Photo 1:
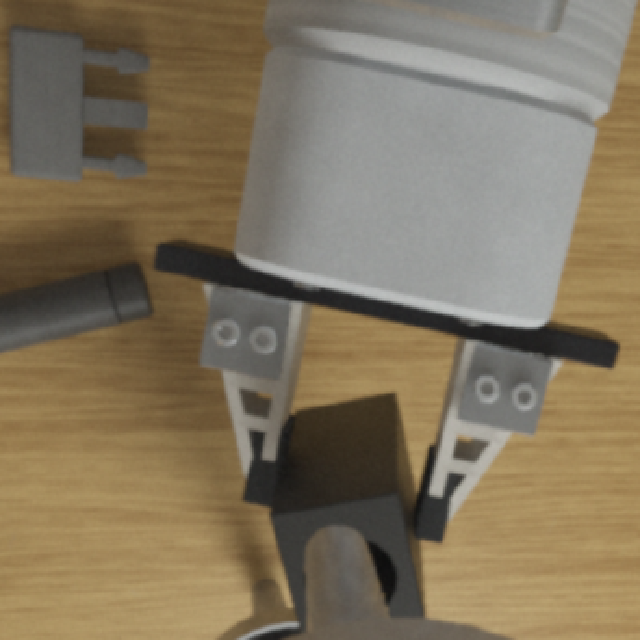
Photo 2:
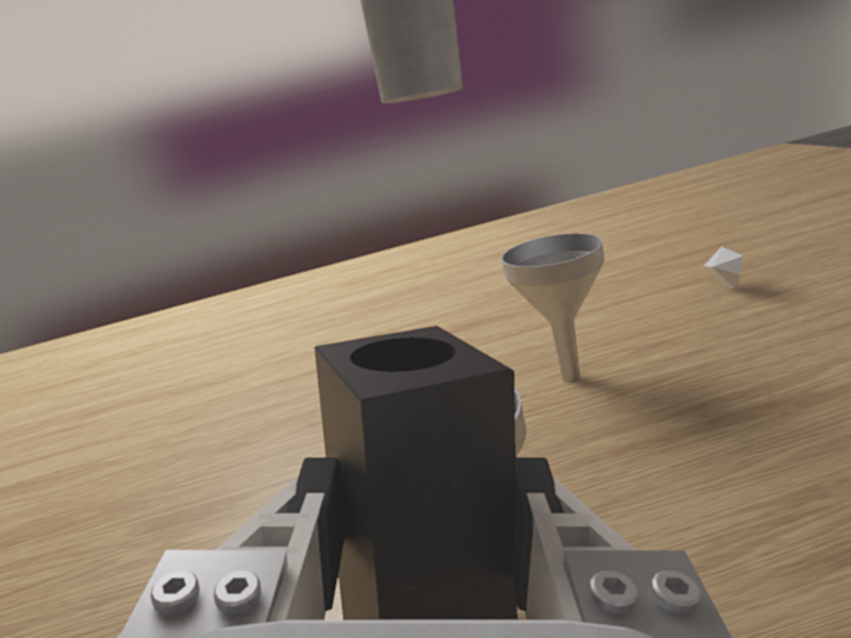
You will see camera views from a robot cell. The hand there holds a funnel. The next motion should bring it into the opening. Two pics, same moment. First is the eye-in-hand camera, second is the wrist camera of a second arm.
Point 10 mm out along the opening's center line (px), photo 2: (399, 301)
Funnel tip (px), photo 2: (422, 95)

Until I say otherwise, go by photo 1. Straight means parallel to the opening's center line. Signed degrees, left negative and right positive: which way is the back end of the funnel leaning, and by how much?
+7°

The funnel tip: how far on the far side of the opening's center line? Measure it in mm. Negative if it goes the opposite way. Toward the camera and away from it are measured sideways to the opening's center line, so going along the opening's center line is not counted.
-27.0

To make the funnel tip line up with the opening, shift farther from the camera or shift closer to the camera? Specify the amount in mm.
27.0 mm farther
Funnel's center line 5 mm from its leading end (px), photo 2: (415, 53)
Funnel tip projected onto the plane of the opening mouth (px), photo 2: (437, 409)
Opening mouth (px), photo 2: (402, 353)
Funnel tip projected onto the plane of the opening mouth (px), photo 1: (346, 459)
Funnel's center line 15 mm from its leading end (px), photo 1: (344, 597)
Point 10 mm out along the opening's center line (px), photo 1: (349, 602)
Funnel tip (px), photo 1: (336, 553)
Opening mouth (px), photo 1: (350, 579)
